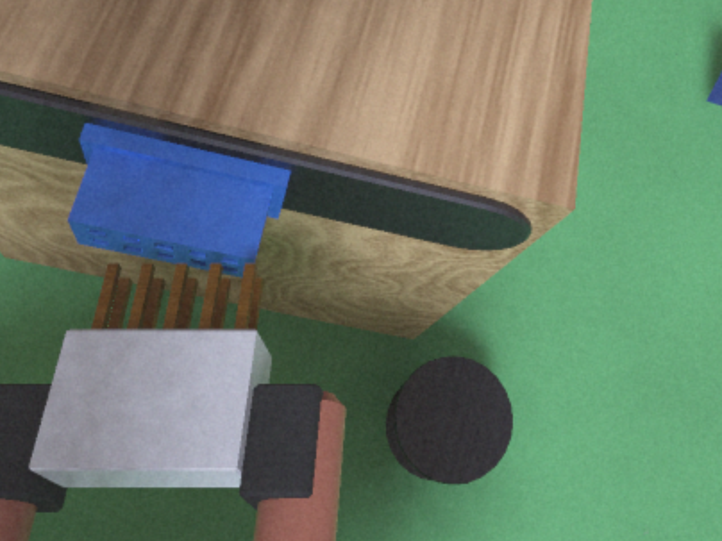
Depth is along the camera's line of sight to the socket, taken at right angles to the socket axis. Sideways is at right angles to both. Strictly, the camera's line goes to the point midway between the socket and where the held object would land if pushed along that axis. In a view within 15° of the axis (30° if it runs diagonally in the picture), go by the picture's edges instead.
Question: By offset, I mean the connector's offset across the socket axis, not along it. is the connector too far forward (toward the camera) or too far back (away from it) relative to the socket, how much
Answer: too far forward, 5 mm

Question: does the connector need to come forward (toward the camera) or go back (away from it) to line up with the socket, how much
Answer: back, 5 mm

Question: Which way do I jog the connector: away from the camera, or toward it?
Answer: away

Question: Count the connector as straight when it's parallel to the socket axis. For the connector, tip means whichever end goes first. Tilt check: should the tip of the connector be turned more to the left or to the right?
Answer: right

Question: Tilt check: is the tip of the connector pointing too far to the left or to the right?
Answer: left

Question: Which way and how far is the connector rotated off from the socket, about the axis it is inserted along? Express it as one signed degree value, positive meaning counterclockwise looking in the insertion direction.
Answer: +17°

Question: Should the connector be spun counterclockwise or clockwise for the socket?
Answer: Clockwise

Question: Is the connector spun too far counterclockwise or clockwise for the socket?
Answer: Counterclockwise

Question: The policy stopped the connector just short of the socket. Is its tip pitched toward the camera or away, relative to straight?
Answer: Its tip is pitched away from the camera.

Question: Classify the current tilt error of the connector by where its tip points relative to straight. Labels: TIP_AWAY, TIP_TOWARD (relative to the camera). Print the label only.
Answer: TIP_AWAY

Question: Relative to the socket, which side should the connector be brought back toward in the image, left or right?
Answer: Left
